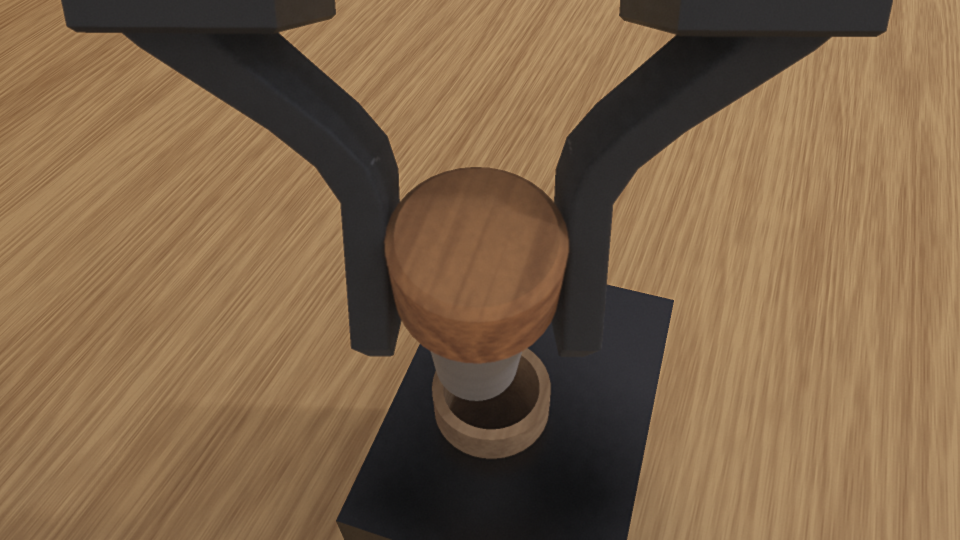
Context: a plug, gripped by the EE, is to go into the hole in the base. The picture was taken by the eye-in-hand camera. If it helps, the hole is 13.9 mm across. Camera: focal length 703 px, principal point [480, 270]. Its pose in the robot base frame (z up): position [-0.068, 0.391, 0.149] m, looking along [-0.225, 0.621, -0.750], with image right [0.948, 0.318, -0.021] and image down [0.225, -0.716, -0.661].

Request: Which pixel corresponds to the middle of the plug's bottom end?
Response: [476, 361]
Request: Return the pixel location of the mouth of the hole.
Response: [491, 386]
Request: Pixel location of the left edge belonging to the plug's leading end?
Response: [435, 362]
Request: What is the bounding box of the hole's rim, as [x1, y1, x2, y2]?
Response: [443, 346, 539, 429]
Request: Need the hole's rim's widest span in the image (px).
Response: 96 px
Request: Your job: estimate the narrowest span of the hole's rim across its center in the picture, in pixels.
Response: 83 px
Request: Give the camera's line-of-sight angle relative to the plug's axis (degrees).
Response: 22.9 degrees
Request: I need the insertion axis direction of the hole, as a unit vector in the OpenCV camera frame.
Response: [0.02, 0.66, 0.75]
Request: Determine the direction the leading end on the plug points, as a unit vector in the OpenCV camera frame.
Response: [-0.01, 0.50, 0.86]
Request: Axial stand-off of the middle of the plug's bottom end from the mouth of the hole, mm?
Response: 6.1 mm
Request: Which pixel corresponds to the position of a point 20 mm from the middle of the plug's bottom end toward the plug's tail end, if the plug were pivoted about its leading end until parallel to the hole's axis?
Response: [471, 264]
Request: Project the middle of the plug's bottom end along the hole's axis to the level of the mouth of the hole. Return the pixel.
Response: [477, 385]
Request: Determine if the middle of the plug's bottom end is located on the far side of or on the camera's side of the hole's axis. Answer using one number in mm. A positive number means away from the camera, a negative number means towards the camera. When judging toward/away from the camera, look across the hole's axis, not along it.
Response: 0.2
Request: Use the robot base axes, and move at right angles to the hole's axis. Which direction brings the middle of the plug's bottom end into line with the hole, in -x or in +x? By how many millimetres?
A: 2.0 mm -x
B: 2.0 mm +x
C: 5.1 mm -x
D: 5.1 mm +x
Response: B
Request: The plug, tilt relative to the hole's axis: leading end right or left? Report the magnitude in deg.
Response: Left, 1.3 degrees
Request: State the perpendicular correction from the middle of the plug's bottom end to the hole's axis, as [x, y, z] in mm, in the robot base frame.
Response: [2.0, 0.5, 0.0]
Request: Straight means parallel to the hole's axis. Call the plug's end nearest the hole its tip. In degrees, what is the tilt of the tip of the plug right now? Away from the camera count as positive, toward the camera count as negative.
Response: +11.1°
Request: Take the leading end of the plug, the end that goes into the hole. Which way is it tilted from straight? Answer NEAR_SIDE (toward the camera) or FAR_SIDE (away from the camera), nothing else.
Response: FAR_SIDE
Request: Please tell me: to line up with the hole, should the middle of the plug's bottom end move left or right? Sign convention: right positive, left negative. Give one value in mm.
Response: 2.0
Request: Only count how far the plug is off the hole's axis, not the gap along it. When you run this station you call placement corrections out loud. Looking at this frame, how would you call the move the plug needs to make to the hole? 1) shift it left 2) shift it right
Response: 2
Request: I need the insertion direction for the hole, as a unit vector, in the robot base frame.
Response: [0.00, 0.00, -1.00]
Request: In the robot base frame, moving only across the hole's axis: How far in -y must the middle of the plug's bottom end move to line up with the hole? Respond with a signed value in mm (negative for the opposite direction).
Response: -0.5
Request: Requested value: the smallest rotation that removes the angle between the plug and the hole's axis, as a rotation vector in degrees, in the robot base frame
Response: [-10, -5, 0]
